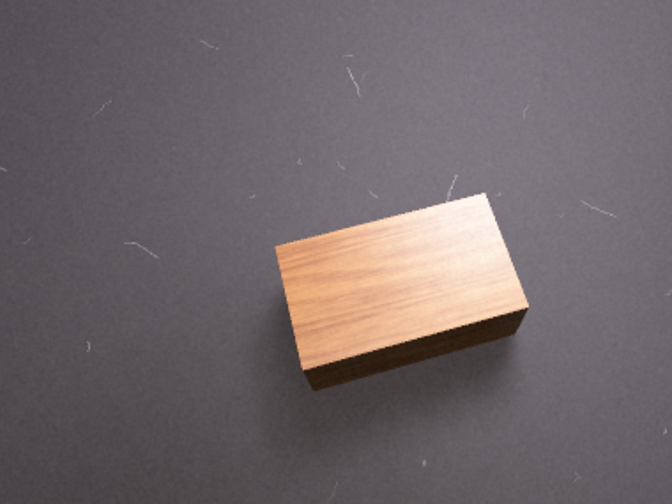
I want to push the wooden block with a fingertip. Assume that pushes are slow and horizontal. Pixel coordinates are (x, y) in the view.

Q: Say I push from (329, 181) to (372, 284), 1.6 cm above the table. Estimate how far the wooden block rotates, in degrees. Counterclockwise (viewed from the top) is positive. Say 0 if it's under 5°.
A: 6
